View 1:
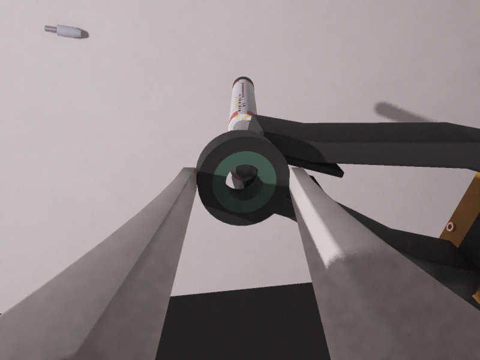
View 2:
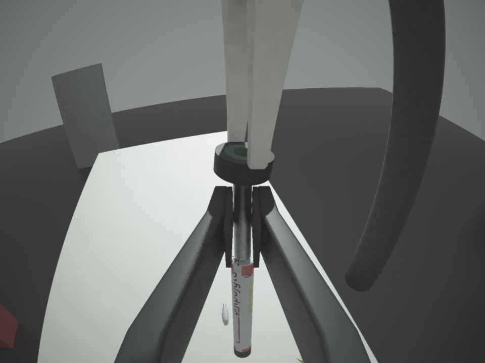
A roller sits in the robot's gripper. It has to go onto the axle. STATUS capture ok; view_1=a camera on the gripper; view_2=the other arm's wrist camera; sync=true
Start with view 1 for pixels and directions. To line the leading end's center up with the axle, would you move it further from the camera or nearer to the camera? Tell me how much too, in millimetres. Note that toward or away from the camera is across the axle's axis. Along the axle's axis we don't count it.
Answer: further, 0.3 mm

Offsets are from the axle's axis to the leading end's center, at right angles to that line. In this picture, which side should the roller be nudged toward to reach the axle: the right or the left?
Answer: It should be nudged toward the right.

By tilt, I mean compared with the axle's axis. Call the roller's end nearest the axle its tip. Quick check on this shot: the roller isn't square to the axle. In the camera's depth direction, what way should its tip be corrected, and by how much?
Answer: Toward the camera, 5°

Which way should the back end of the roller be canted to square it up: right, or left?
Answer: It should be canted left.

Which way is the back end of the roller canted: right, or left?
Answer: It's canted right.
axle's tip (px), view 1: (243, 170)
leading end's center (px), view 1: (239, 172)
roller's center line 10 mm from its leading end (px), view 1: (244, 182)
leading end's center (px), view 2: (242, 172)
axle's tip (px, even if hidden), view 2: (242, 178)
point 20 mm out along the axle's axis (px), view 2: (242, 137)
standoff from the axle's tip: 2.5 mm
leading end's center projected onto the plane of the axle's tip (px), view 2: (242, 177)
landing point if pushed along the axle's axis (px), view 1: (239, 169)

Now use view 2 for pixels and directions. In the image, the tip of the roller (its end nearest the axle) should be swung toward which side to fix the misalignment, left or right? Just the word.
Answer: right
